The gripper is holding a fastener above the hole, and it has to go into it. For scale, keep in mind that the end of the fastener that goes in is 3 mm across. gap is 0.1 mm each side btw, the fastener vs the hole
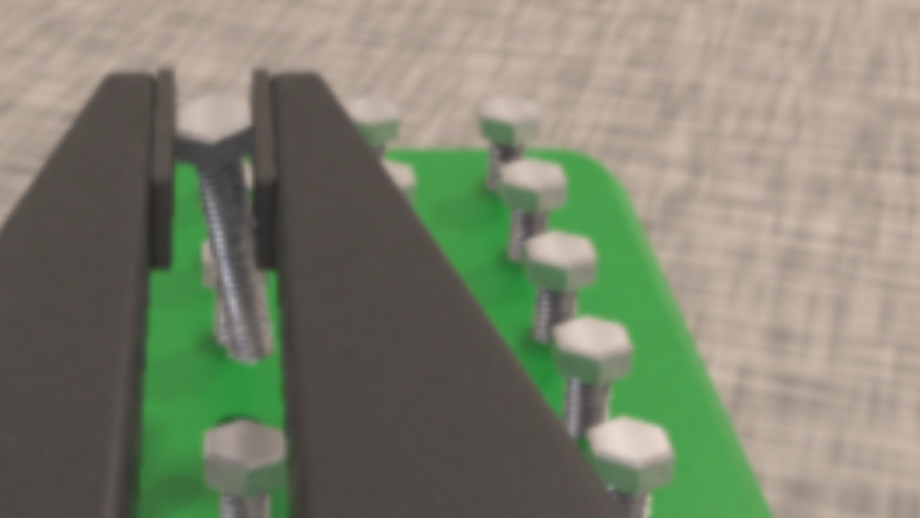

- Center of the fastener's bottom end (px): [252, 350]
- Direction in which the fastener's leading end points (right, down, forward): [0.15, 0.83, 0.54]
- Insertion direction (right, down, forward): [0.00, 0.90, 0.43]
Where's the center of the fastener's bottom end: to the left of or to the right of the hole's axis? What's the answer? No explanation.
Right
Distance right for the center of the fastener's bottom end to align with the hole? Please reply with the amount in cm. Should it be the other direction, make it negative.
-0.1
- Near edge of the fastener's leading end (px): [252, 364]
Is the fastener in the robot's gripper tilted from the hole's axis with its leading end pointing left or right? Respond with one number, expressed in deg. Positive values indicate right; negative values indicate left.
8
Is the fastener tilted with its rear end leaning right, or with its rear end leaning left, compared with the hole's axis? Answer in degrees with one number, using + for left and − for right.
8
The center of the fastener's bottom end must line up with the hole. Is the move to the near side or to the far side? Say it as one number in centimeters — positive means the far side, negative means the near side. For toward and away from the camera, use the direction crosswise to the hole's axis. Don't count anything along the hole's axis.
0.0
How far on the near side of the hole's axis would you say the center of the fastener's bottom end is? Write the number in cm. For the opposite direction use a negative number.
0.0
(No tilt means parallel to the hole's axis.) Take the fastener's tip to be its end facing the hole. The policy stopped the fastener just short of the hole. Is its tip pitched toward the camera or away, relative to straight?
Its tip is pitched away from the camera.
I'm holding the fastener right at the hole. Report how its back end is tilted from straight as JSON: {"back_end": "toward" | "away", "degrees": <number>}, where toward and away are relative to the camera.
{"back_end": "toward", "degrees": 7}
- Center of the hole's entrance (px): [239, 428]
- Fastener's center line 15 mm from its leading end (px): [217, 155]
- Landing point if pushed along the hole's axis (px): [251, 431]
